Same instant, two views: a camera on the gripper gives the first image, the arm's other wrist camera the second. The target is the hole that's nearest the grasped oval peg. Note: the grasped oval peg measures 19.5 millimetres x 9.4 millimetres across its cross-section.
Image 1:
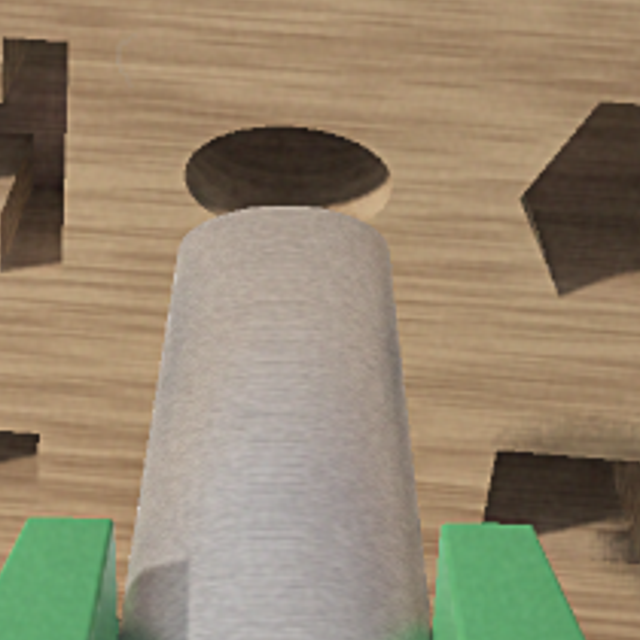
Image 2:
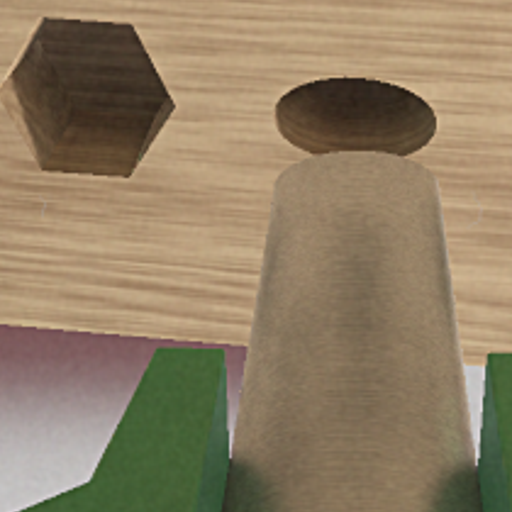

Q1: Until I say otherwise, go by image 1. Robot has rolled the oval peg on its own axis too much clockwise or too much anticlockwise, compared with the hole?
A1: anticlockwise
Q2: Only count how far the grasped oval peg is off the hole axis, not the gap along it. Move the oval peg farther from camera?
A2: Yes
